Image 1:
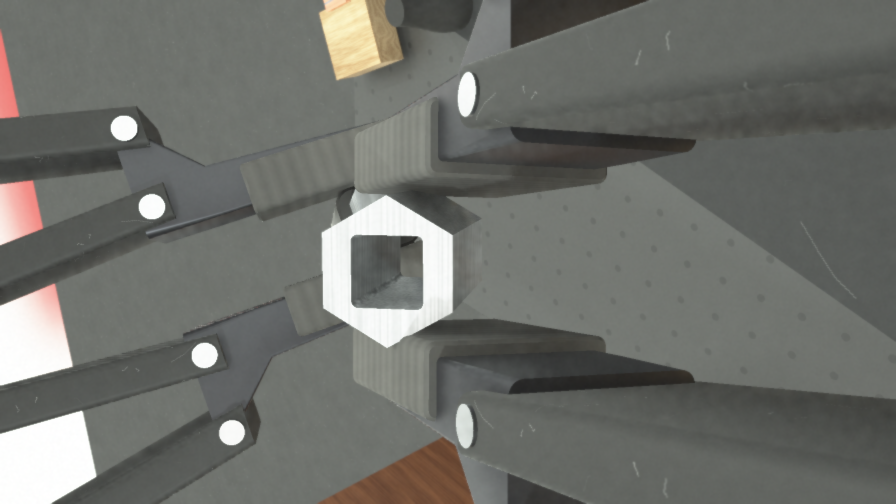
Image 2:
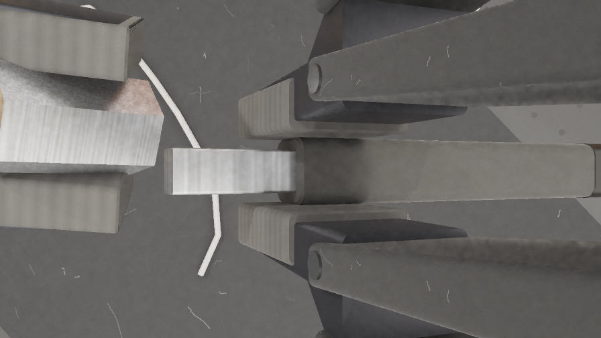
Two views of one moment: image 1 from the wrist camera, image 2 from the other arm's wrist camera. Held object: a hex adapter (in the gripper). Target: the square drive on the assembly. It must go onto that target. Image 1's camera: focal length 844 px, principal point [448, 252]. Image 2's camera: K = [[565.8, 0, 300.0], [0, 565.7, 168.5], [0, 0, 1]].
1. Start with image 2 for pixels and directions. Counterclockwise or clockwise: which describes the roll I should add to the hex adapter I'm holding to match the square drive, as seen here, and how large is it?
Counterclockwise, 19°.
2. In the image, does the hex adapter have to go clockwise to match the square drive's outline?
No.
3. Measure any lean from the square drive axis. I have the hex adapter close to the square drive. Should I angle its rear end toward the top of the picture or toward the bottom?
Bottom
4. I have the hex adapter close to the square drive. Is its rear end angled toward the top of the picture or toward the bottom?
Top
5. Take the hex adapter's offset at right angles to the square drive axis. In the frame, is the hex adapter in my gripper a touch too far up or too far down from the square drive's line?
up
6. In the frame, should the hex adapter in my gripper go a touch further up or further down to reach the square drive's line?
down
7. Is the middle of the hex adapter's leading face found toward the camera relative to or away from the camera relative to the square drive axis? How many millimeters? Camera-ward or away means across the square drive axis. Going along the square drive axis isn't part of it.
Away, 4.0 mm
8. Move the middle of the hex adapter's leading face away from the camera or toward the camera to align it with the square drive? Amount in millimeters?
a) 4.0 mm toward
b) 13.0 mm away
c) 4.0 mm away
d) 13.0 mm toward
a
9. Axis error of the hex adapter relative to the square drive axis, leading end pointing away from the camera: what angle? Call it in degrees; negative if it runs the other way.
20
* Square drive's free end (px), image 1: [388, 206]
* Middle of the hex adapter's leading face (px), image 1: [429, 248]
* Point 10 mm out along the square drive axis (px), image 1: [393, 202]
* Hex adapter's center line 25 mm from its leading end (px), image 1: [394, 268]
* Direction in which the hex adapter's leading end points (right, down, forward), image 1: [0.17, -0.11, 0.98]
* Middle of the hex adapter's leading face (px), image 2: [140, 128]
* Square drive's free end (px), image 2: [168, 171]
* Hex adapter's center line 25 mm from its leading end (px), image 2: [11, 118]
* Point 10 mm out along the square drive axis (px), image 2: [117, 171]
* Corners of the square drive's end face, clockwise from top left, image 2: [164, 149], [172, 147], [172, 195], [164, 193]
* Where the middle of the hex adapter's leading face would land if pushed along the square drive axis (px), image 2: [164, 129]
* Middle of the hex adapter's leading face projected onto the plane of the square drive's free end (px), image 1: [425, 248]
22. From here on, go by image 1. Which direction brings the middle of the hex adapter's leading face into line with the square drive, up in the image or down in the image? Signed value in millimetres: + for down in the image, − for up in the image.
-7.2
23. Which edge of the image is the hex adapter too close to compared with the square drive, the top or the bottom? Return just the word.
bottom
